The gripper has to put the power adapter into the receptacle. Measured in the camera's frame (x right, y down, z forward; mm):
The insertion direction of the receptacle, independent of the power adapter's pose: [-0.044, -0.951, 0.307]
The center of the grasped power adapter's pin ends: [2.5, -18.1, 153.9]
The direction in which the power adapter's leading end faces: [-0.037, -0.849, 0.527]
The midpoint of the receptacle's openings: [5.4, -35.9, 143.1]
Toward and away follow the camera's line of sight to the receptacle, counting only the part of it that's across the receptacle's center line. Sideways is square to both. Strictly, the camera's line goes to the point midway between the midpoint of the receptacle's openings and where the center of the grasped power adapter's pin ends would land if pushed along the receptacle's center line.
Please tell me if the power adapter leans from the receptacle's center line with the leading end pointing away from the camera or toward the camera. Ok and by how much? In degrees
away, 14 degrees
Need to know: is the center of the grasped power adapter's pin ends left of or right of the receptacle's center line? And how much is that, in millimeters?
left, 4.3 mm
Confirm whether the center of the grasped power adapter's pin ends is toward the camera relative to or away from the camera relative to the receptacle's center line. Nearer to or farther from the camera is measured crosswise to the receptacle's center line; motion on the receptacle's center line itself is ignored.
away
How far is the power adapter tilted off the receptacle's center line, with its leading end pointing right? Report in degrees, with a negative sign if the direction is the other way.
0
